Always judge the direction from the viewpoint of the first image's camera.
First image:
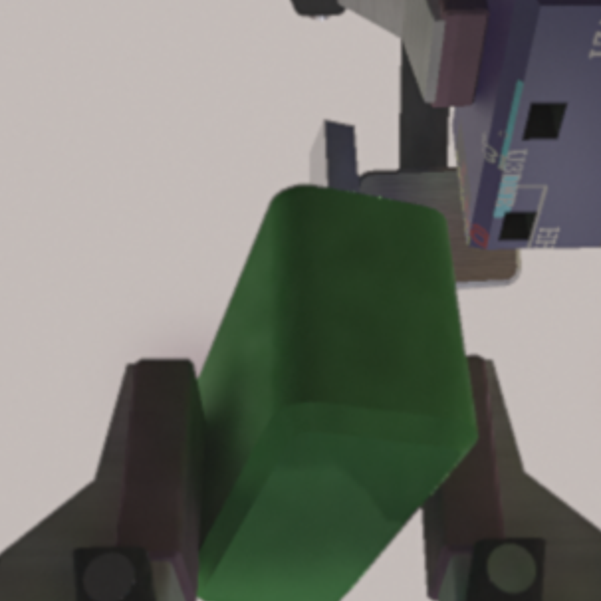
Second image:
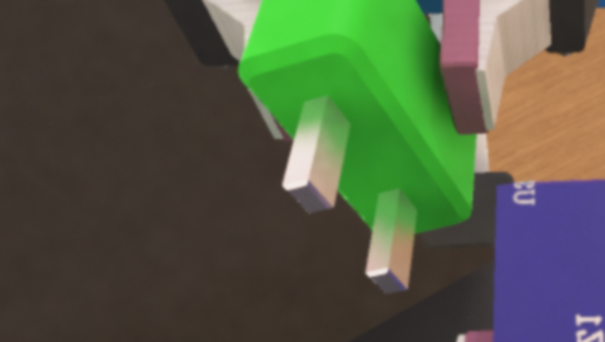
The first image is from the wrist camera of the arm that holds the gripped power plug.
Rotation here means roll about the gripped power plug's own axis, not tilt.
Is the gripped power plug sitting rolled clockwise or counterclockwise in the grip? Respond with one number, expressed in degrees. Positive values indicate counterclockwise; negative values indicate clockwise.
-17.0
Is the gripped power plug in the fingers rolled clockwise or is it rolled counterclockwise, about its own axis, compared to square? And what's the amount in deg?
17.0 degrees clockwise
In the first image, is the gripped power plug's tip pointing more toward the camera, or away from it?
Away
